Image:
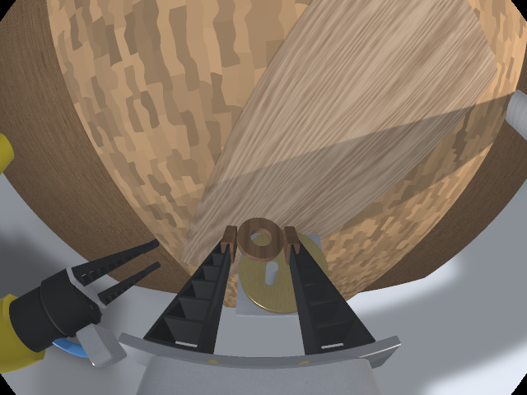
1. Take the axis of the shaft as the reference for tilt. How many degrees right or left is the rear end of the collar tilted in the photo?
10° right.
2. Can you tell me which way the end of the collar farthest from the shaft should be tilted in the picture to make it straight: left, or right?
Left
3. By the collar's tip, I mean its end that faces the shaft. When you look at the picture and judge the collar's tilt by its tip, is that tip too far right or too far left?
The tip is too far left.
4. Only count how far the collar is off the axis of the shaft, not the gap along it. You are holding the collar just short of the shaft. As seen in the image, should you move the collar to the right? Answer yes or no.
Yes
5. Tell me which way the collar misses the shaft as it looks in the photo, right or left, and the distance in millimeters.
Left, 15 millimeters
